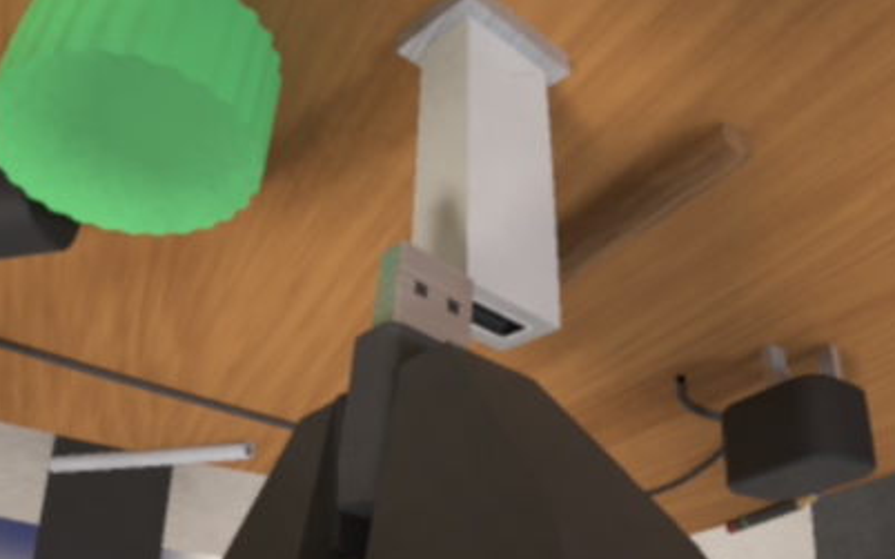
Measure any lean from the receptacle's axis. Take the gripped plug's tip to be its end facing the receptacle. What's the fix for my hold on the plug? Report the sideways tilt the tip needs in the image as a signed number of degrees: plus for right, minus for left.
-2.5°
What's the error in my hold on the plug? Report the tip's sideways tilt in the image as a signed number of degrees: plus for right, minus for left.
2.5°
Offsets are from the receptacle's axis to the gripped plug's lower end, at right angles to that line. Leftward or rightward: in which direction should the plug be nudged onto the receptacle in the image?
Rightward
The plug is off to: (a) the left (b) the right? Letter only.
a
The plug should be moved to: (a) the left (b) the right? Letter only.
b
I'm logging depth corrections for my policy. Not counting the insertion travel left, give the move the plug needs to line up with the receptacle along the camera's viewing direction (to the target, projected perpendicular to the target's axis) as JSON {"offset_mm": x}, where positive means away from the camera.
{"offset_mm": 15.1}
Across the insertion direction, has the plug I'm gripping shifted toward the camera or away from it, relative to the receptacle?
It has shifted toward the camera.
